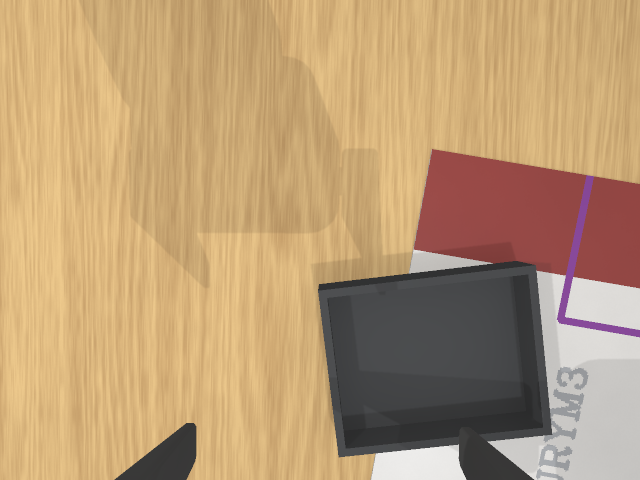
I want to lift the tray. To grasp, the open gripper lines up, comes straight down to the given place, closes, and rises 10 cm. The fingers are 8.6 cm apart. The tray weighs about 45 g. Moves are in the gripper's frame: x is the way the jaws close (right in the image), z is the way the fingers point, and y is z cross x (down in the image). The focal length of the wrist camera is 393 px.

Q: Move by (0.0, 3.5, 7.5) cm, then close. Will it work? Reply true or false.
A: false
